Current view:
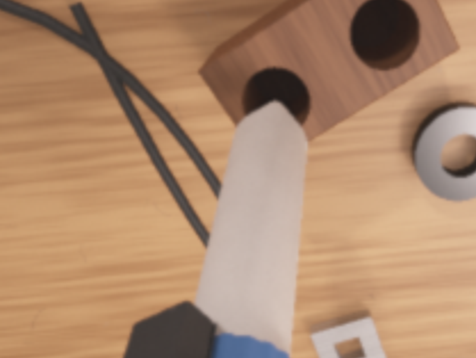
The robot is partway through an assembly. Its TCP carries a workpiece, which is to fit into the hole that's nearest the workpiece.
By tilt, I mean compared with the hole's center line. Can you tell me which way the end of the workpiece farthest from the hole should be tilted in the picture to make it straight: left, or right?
Right
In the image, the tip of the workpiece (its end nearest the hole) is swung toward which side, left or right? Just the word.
right
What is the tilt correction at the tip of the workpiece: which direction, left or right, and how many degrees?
Left, 4°
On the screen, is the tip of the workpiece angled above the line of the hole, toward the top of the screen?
Yes
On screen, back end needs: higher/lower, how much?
Higher, 17°
